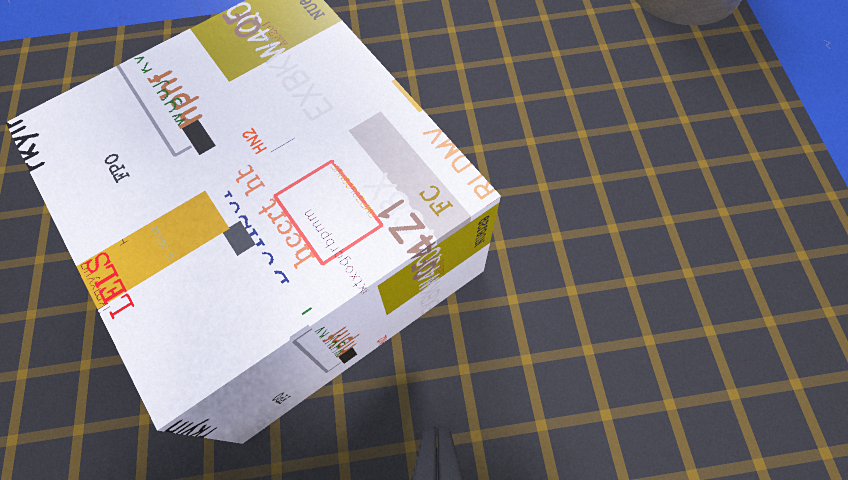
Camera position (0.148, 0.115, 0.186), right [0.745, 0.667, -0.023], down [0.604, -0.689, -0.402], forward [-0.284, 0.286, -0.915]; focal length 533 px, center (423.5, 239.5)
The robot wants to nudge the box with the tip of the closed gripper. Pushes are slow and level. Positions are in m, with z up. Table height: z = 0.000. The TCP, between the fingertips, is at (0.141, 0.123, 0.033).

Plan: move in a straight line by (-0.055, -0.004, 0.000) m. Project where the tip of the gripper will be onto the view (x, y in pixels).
(289, 314)

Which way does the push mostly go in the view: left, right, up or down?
left

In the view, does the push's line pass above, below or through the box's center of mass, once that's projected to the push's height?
Below it

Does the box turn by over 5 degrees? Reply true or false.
true

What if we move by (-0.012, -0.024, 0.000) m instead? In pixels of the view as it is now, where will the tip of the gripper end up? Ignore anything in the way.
(342, 472)

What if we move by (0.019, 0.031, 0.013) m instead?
(573, 386)

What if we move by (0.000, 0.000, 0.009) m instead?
(436, 430)
